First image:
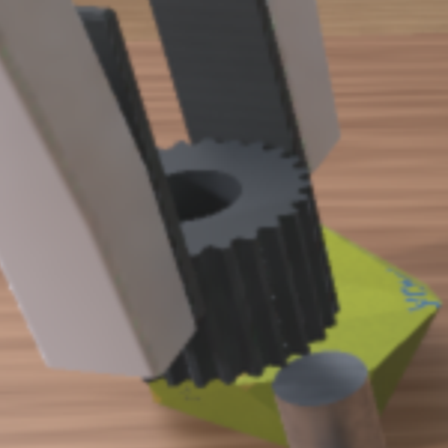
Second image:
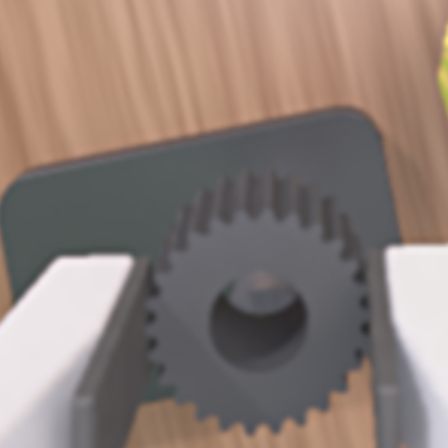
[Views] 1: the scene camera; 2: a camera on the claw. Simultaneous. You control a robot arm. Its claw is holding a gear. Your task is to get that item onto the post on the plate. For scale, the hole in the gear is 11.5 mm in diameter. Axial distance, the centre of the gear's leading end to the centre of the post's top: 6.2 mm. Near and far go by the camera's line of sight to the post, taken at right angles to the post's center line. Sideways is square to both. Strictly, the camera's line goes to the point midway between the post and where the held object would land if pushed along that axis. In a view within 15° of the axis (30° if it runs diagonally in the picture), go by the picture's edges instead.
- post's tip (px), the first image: [319, 378]
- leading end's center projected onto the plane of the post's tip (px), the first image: [235, 368]
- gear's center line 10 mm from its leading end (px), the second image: [260, 301]
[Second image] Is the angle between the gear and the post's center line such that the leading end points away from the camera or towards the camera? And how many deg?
0°
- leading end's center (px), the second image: [261, 268]
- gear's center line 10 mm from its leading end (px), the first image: [199, 243]
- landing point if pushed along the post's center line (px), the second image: [264, 250]
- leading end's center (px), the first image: [221, 322]
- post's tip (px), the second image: [265, 327]
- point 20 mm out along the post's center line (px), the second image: [255, 404]
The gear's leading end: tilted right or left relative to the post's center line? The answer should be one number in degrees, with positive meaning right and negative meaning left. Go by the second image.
-2
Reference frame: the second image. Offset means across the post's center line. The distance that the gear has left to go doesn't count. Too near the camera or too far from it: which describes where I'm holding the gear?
Too near the camera.
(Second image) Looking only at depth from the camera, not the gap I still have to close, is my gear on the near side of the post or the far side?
It's on the near side.
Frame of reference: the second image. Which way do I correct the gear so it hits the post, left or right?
right
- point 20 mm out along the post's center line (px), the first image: [278, 223]
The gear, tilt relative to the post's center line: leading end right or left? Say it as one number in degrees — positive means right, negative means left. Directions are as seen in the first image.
-1
